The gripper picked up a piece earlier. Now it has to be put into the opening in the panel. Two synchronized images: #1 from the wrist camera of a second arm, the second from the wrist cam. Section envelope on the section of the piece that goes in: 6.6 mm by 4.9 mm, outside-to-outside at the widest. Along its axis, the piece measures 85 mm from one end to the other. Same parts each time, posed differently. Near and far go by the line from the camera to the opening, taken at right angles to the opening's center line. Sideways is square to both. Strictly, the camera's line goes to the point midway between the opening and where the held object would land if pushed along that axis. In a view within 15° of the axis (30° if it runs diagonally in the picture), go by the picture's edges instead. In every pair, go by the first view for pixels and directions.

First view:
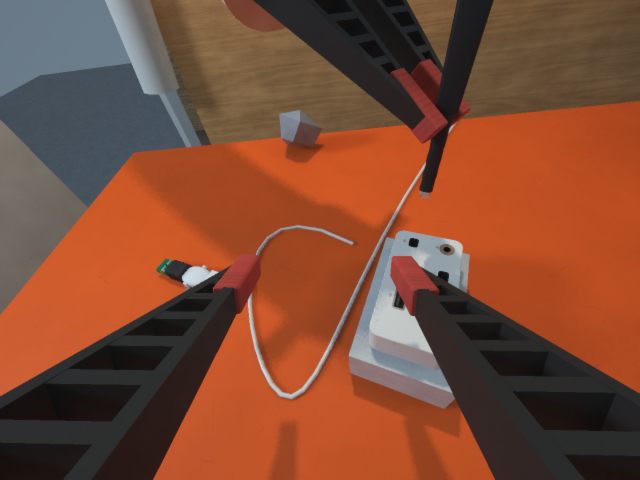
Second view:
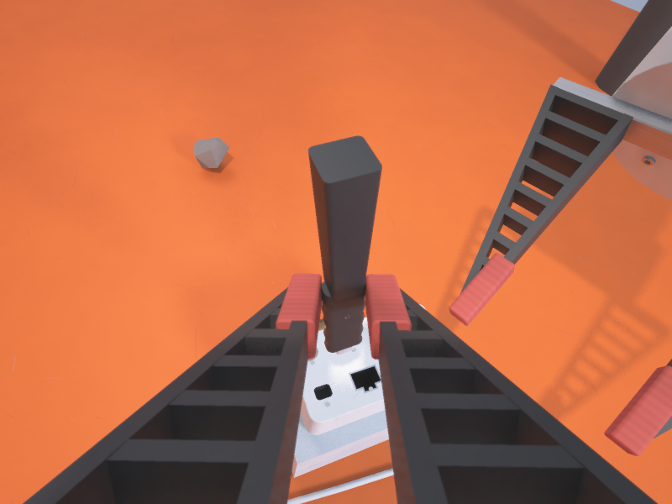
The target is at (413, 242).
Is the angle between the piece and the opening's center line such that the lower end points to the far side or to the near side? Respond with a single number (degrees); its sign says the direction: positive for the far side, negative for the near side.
-8
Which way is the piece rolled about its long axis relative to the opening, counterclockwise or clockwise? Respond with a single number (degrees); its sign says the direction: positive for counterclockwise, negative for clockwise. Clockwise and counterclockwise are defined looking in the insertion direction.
-1
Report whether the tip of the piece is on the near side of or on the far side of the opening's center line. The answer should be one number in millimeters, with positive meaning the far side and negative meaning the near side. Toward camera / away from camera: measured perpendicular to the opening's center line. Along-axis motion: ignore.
-3.3

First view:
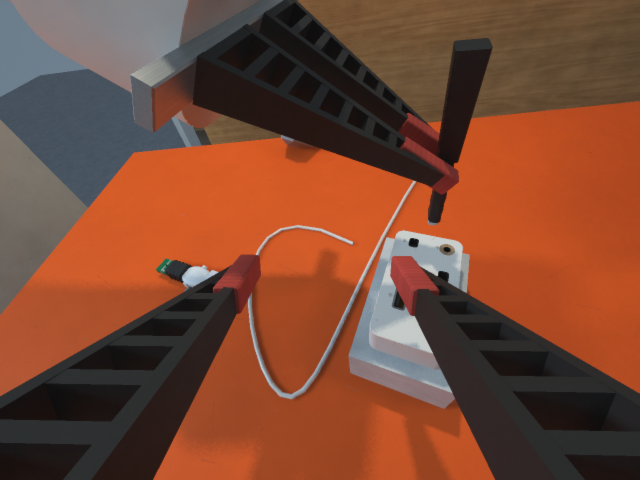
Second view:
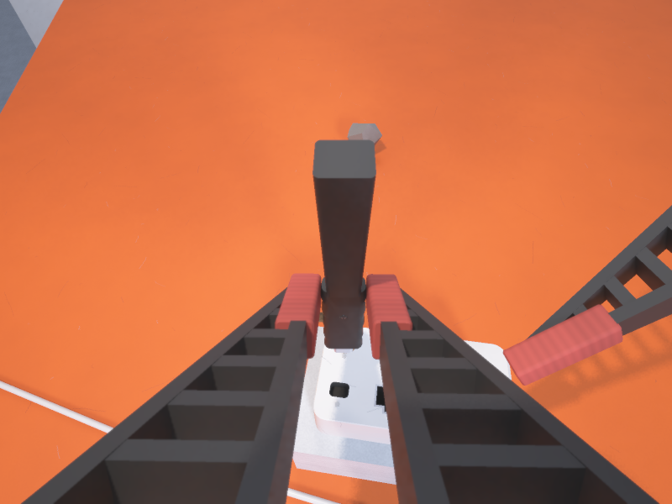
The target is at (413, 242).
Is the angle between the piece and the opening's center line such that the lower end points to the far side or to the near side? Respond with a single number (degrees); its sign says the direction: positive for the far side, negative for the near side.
0
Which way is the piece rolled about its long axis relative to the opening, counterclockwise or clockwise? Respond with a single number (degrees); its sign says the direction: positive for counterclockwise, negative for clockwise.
+7
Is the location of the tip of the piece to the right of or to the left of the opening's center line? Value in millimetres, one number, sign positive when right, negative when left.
+7.6
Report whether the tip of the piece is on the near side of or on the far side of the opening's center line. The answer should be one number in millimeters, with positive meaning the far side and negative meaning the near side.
-0.3

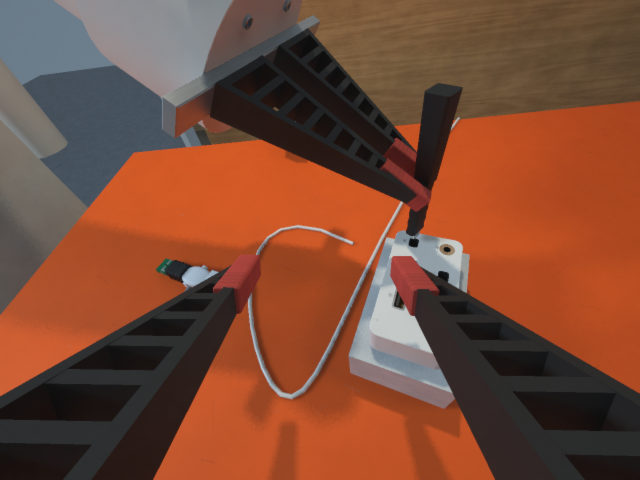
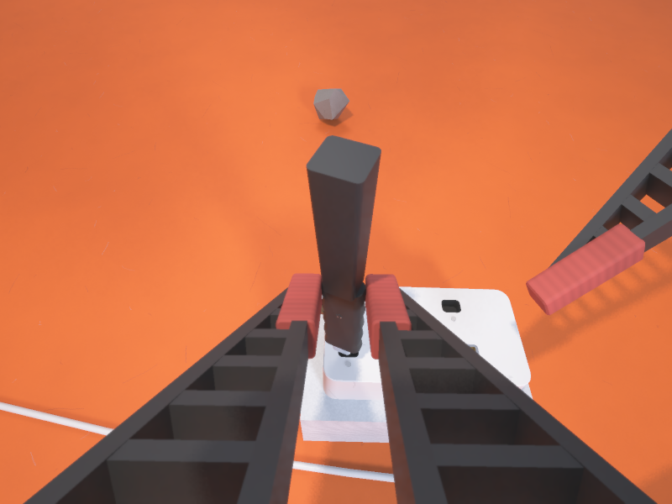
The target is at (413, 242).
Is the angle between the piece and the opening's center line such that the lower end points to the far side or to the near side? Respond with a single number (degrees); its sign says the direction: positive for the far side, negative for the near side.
-2
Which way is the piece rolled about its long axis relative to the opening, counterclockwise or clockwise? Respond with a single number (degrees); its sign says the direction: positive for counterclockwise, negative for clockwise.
-23
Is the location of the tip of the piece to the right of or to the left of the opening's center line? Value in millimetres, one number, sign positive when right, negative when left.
-1.0
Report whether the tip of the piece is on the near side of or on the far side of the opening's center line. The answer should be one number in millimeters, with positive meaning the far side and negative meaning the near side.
+2.1

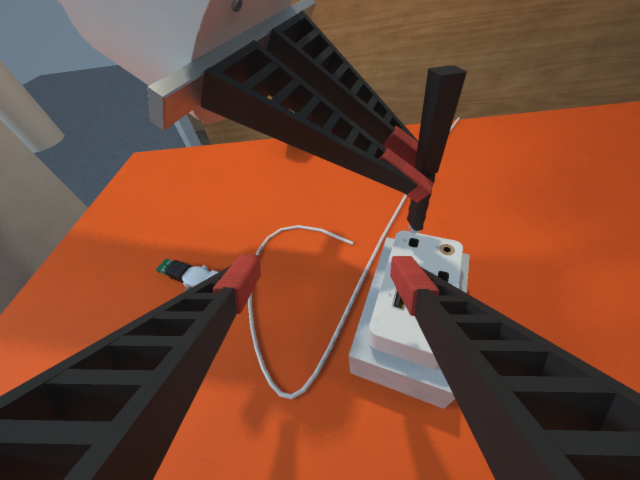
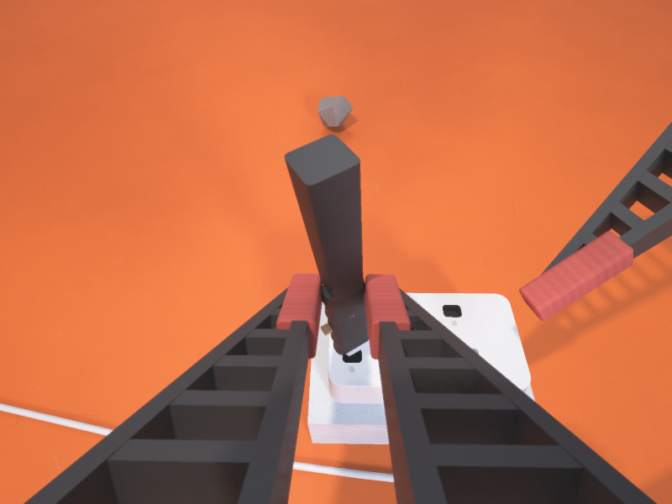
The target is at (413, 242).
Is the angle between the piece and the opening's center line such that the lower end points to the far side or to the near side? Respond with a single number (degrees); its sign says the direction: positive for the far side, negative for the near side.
-5
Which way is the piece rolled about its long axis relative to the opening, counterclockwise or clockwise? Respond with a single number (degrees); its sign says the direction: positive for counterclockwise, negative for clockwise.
+31
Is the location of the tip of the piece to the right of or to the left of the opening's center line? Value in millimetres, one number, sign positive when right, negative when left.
-1.7
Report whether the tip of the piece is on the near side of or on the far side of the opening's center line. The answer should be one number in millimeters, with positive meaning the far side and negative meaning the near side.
+0.1

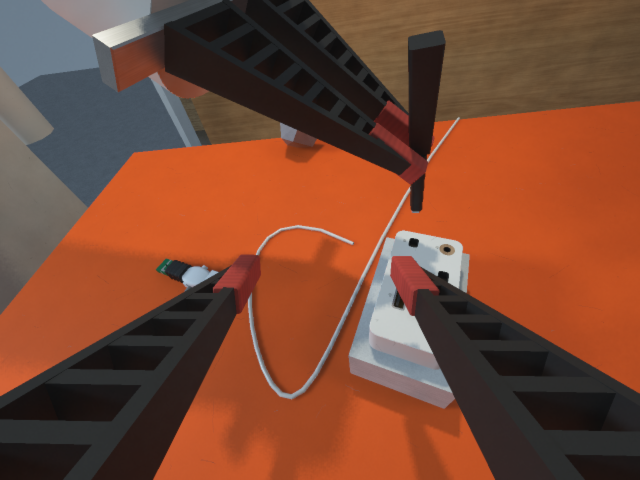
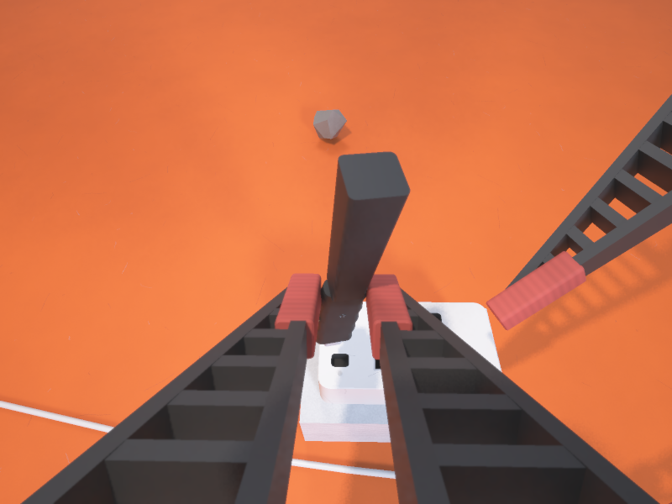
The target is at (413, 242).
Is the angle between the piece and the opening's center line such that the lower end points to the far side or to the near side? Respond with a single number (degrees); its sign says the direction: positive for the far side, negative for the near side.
+6
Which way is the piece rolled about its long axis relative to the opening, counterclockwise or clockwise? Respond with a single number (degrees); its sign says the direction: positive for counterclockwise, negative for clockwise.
+13
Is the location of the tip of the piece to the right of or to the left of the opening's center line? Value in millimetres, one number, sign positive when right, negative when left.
-2.7
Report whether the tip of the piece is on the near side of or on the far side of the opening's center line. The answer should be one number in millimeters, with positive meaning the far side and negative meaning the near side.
+3.0
